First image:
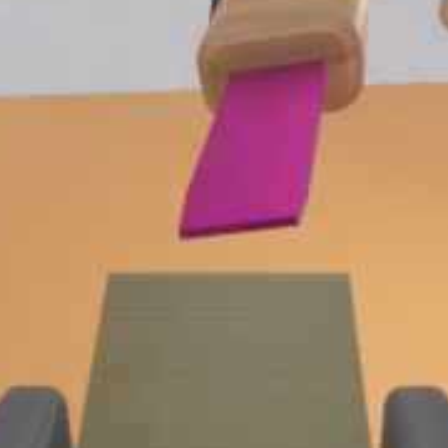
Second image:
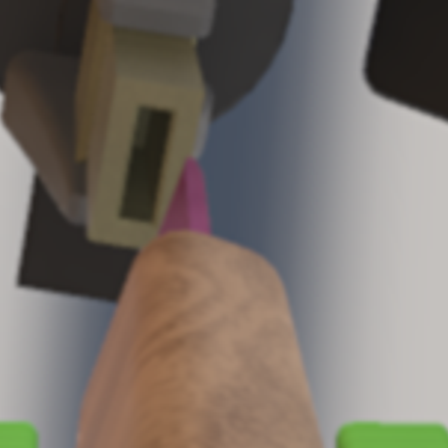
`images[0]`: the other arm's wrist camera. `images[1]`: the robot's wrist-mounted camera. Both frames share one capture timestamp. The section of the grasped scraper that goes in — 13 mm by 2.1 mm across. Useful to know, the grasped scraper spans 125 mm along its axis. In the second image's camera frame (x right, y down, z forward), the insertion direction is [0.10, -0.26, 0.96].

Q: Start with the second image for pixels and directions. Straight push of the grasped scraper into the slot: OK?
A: No. Tilt the grasped scraper's back end 7° away from the camera, pivoting on its leading end. Turn it 10° counterclockwise, as seen from its back end. Move the grasped scraper 2.7 mm left. Then slide it straight in.
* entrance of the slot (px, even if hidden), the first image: (229, 324)
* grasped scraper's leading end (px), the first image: (238, 228)
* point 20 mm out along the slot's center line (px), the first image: (231, 223)
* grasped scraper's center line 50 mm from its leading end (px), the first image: (278, 73)
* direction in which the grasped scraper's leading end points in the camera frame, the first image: [-0.10, 0.62, -0.78]
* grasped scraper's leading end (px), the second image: (173, 205)
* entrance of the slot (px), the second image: (145, 167)
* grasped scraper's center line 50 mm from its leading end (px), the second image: (180, 351)
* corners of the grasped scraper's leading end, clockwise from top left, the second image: (186, 156), (195, 159), (159, 254), (151, 251)
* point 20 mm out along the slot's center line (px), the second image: (152, 227)
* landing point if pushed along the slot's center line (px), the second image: (167, 164)
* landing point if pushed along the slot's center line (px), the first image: (237, 300)

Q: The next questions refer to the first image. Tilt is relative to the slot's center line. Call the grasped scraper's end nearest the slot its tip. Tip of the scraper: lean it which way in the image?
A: Right

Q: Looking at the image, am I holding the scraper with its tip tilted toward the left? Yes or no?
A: Yes
